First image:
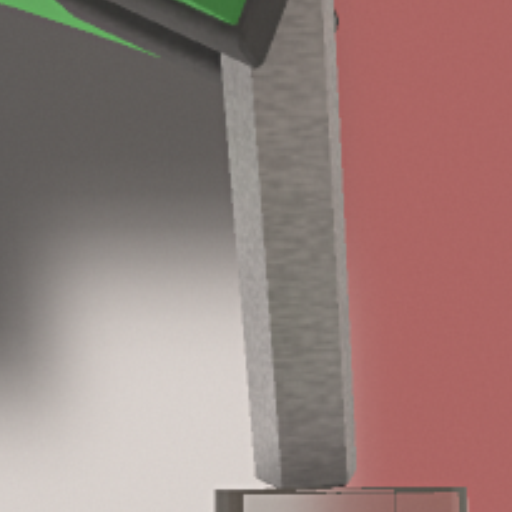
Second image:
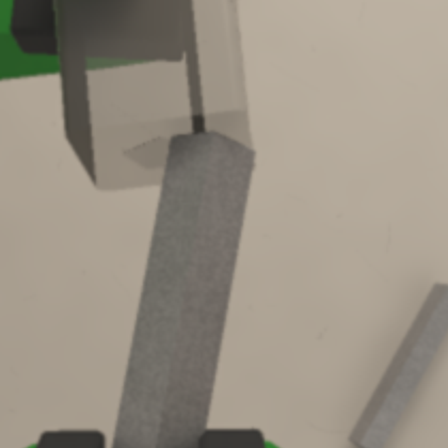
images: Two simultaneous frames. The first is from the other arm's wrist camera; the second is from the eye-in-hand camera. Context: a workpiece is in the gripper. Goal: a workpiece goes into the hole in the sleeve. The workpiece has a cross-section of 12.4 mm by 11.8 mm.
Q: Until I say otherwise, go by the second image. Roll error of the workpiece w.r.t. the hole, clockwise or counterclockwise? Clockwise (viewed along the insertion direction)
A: clockwise
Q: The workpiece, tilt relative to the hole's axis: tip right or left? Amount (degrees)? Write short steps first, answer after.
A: Tip at (213, 146)
30 mm back along its center line: (176, 346)
If it were straight, that would be at (233, 348)
The difference has a component of 56.8 px left
At about 7.04 px/mm, that's 56.8 / 7.04 = 8.1 mm
Its back end leans asin(8.1 / 30) = 16° that way, so its tip points right
Answer: right, 16 degrees
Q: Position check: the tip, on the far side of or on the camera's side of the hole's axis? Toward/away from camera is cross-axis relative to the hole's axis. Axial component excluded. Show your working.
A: The second image: tip at (213, 146), hole at (166, 154)
The first image: tip at (309, 479), hole at (346, 490)
Let g be the gap along the axis, d the offset away from the second image's camera, and s the offset to the right in the second image
s ≈ 7.1 mm
In the second image it looks -0.4 mm out along the axis: 0.93 g + 0.36 d - 0.01 s = -0.4
In the first image it looks -4.5 mm across the axis (right is positive): 0.99 d + 0.13 s = -4.5
Solving: g = 1.8 mm, d = -5.5 mm
Answer: camera's side
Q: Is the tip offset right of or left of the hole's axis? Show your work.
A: Tip at (213, 146), hole at (166, 154)
Gap along the axis ≈ 1.6 mm
Pushed straight in, it lands at (212, 136)
Its miss has a component of 47.6 px right
Scale that way ≈ 6.71 px/mm
Offset = 47.6 / 6.71 = 7.1 mm
Answer: right
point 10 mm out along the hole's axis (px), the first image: (344, 401)
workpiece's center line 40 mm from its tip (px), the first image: (285, 113)
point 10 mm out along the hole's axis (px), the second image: (172, 217)
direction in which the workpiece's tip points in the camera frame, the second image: [0.17, -0.98, 0.13]
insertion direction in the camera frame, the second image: [-0.10, -0.99, 0.14]
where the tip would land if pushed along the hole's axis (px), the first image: (309, 493)
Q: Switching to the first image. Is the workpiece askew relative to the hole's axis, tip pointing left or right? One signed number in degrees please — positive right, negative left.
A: 2
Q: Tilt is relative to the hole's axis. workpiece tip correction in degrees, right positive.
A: -2
